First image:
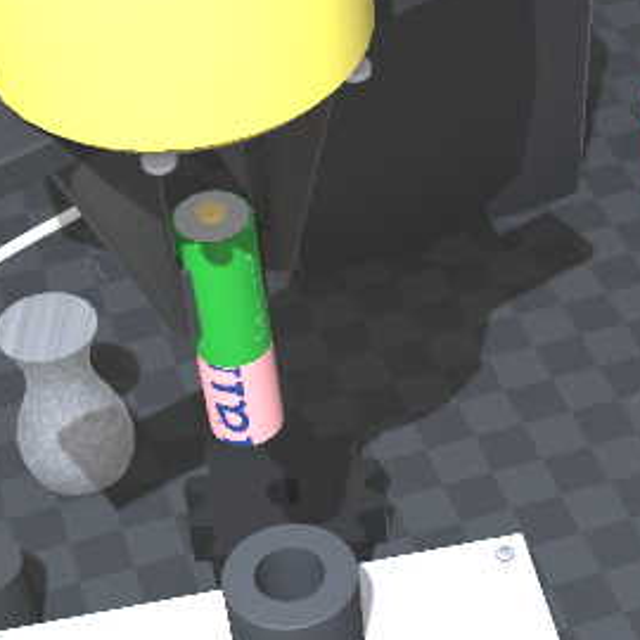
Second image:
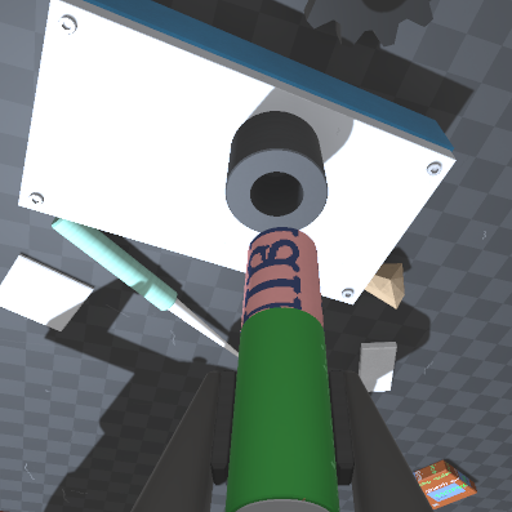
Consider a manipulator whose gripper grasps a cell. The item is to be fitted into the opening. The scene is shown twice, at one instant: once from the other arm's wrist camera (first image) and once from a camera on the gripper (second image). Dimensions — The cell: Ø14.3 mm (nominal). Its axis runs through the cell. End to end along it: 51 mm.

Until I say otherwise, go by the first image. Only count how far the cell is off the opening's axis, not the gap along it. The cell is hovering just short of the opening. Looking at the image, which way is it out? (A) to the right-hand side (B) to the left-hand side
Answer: B

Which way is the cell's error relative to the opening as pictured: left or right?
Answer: Left

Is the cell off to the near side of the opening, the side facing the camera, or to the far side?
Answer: far

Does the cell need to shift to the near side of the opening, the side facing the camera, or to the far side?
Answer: near

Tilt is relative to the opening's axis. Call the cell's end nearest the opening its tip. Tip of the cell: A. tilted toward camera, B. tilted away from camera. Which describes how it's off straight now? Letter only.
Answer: B

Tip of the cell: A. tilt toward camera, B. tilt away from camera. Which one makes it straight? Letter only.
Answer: A

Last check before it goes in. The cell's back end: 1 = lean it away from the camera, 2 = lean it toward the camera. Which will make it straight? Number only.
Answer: 1
